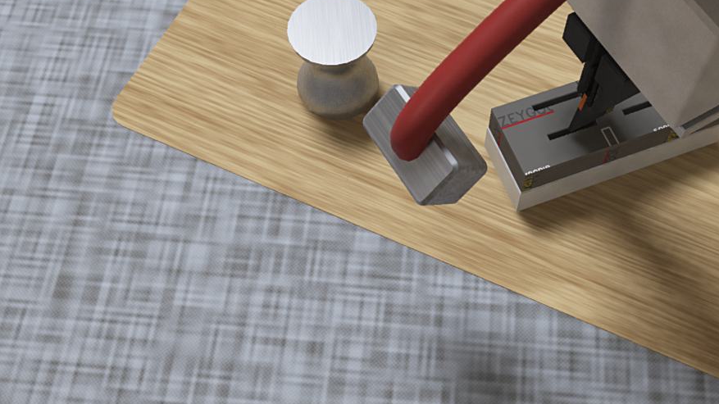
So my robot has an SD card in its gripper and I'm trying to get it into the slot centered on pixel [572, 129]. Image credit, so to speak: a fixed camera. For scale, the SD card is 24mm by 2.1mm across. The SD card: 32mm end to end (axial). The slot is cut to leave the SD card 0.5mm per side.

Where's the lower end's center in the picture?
[590, 120]
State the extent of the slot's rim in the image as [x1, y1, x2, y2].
[547, 118, 598, 140]
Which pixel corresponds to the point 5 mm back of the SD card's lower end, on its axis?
[592, 114]
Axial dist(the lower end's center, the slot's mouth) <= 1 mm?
No
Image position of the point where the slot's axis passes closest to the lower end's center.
[574, 125]
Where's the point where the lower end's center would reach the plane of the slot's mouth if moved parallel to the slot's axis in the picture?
[588, 124]
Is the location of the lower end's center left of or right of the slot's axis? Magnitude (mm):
6.3 mm right
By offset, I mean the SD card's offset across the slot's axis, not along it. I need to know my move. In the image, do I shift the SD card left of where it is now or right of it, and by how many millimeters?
Left of it, 6.3 mm
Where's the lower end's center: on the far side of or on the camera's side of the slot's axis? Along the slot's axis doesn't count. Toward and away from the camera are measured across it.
Far side
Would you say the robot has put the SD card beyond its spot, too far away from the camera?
Yes
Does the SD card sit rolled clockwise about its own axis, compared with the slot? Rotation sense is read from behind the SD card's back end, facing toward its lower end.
No
